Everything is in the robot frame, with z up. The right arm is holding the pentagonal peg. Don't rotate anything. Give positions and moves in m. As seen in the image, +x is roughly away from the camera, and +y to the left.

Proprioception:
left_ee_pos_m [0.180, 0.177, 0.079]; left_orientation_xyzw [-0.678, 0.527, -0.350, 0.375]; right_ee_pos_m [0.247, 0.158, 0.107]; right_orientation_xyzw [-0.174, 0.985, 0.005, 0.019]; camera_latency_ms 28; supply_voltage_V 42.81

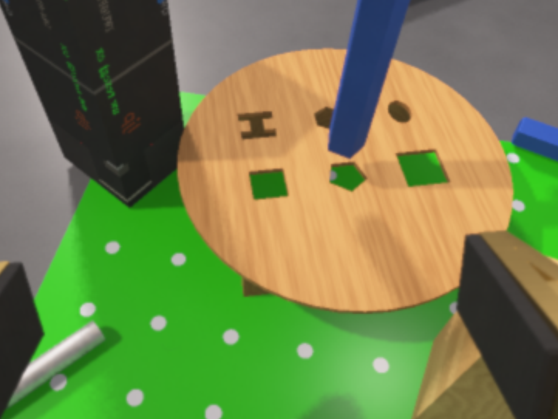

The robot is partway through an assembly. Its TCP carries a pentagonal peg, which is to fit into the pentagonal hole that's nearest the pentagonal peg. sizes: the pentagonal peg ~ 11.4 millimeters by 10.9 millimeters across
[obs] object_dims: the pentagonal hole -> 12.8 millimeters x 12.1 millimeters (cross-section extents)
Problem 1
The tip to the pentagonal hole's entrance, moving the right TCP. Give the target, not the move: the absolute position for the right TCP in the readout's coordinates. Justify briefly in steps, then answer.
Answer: Now at [0.247, 0.158, 0.107]
Move by [0.001, -0.003, -0.015]
x: 0.247 + 0.001 = 0.248
y: 0.158 - 0.003 = 0.155
z: 0.107 - 0.015 = 0.092
So: [0.248, 0.155, 0.092]
